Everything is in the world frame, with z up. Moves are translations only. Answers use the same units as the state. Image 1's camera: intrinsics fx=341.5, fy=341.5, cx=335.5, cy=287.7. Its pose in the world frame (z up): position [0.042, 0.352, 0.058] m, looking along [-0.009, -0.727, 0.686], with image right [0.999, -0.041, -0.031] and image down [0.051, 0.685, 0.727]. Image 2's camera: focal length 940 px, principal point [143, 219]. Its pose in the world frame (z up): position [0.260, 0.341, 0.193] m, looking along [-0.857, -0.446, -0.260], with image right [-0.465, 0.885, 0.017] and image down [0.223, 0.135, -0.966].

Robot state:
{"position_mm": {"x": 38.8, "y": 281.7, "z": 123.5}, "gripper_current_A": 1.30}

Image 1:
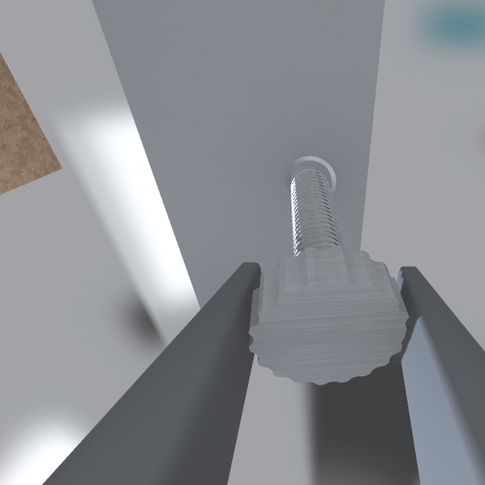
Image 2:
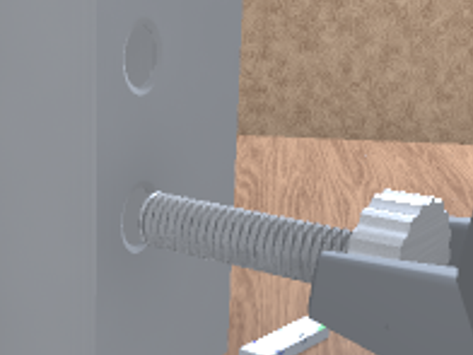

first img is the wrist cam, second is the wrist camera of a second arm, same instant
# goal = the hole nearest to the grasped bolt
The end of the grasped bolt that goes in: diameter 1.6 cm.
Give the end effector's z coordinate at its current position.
123.5 mm

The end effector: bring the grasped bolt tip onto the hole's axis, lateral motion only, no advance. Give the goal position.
{"x": 38.9, "y": 281.7, "z": 123.3}
